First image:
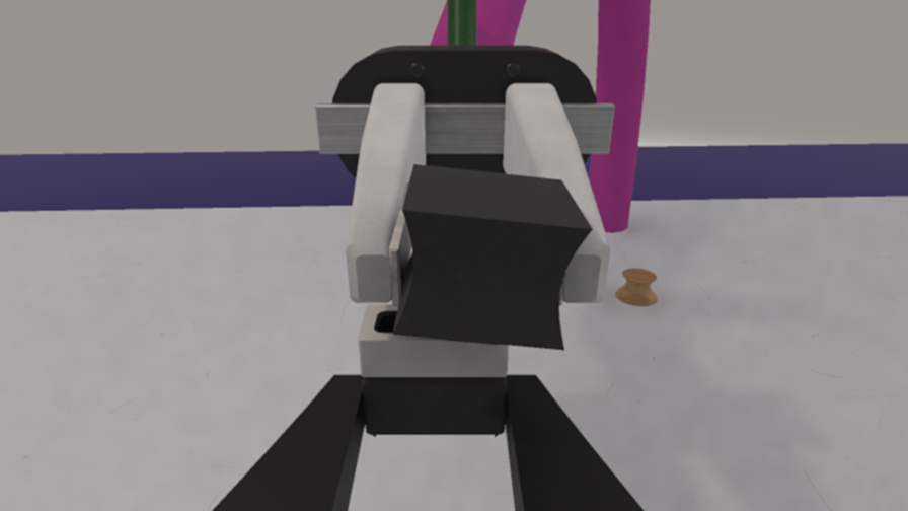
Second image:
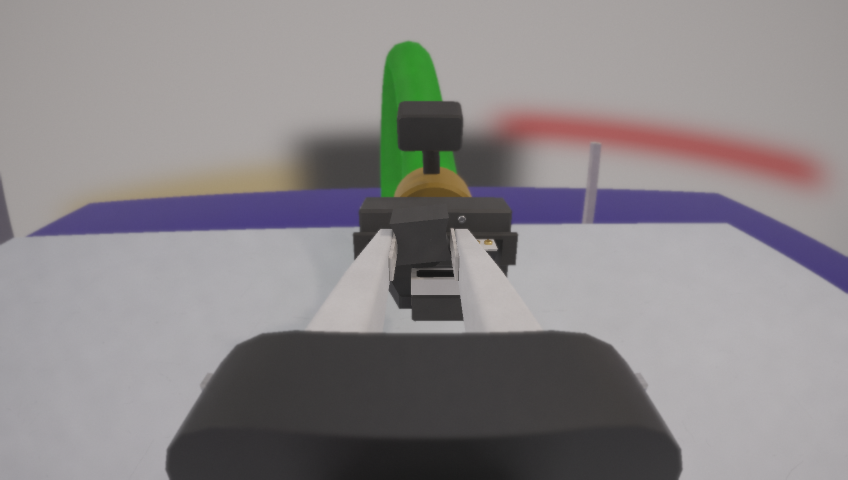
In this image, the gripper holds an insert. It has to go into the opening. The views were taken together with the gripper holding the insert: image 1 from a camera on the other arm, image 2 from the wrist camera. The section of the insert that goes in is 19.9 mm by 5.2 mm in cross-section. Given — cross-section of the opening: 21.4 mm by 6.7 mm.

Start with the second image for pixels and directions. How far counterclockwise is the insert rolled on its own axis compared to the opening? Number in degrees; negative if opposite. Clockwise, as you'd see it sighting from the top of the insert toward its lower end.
0
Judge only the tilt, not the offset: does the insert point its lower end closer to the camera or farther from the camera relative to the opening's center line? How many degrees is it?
0°
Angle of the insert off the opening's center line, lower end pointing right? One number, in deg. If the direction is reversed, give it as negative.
6
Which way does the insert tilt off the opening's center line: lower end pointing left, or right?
Right
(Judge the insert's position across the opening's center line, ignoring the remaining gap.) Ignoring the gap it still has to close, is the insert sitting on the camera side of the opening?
No
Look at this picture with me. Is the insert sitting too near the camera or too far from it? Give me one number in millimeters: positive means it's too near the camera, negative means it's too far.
-6.8 mm
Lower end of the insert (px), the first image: [471, 338]
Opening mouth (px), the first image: [434, 321]
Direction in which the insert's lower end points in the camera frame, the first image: [-0.11, 0.90, 0.41]
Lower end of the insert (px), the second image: [425, 266]
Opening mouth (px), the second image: [440, 273]
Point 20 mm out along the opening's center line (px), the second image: [440, 234]
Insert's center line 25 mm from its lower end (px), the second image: [419, 218]
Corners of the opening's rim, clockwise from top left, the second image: [417, 270], [461, 270], [462, 276], [417, 276]
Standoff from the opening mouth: 0.7 mm
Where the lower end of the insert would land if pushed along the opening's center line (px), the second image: [425, 267]
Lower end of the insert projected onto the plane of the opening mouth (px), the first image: [471, 341]
